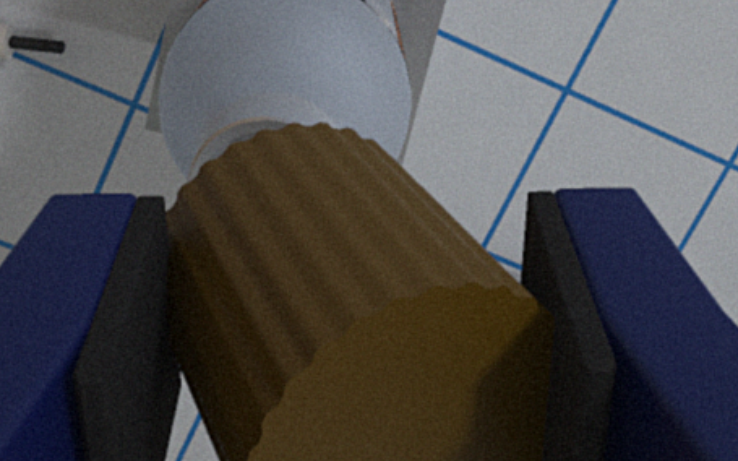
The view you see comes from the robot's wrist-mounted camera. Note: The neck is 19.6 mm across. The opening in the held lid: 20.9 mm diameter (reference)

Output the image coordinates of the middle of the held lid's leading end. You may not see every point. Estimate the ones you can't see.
[288, 249]
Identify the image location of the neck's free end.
[266, 193]
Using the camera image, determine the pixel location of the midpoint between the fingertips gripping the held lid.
[348, 290]
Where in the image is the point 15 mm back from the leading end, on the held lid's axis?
[350, 340]
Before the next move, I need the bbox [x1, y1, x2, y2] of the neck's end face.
[186, 117, 346, 266]
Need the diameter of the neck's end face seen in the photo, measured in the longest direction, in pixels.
161 px
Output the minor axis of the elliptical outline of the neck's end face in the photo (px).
148 px
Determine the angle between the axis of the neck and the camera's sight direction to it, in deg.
23°
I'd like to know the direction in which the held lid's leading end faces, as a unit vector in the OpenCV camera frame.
[-0.44, -0.36, 0.82]
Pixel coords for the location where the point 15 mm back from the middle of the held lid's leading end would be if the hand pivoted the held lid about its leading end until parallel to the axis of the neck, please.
[276, 329]
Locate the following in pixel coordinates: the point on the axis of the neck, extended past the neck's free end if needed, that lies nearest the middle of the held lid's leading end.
[244, 296]
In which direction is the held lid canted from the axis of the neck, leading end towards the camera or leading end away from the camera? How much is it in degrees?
towards, 3°
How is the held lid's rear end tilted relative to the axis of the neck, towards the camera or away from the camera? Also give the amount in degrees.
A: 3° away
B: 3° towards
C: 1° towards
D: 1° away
A
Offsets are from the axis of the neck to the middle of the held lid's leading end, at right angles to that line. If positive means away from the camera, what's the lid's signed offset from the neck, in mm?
-5.7 mm
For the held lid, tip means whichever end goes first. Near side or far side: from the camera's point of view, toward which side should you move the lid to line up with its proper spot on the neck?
Far side
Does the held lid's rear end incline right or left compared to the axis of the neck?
right
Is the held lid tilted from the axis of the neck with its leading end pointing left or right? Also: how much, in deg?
left, 24°
